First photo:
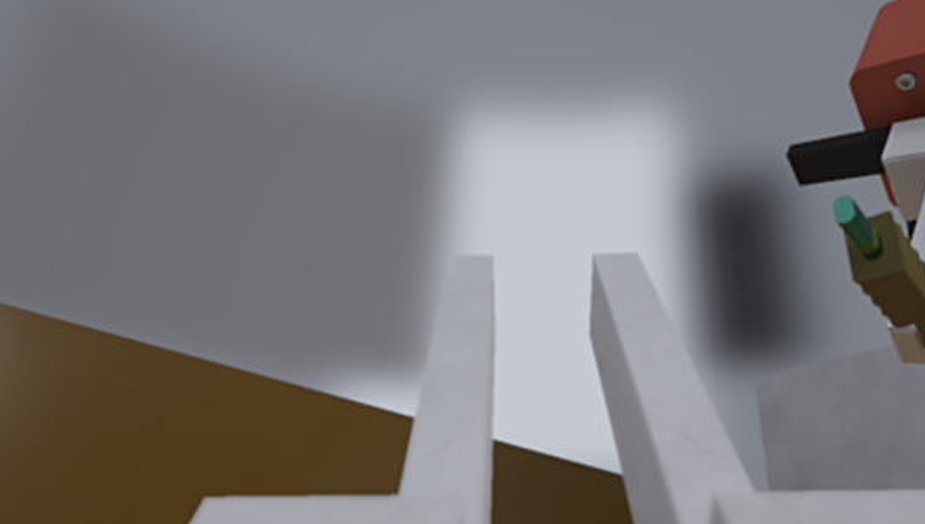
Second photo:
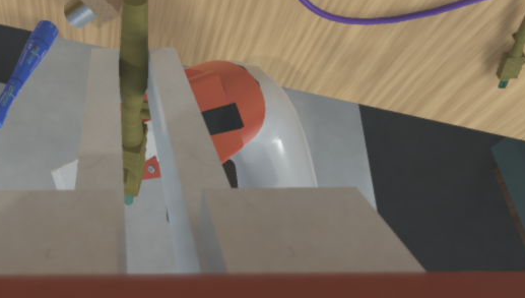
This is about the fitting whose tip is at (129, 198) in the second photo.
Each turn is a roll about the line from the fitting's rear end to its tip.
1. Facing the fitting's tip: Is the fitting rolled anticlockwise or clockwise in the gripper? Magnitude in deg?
Anticlockwise, 16°
